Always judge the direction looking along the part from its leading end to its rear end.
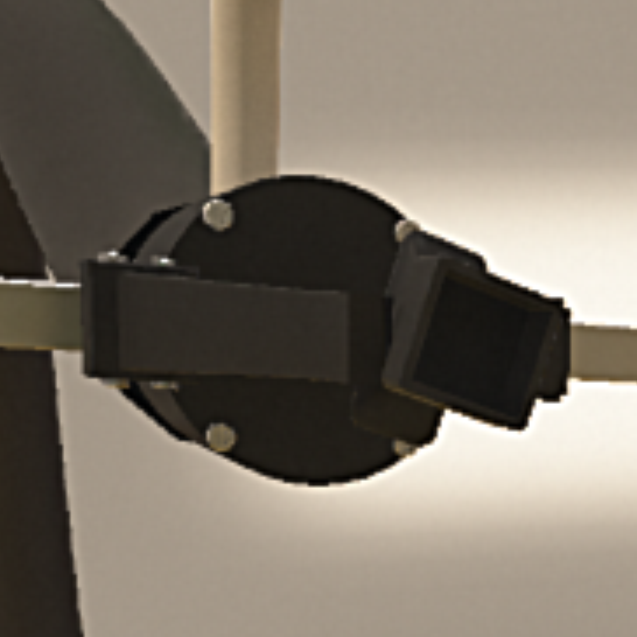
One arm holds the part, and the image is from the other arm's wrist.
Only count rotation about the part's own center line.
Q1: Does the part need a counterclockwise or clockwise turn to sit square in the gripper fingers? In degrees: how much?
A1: Counterclockwise, 17.0°
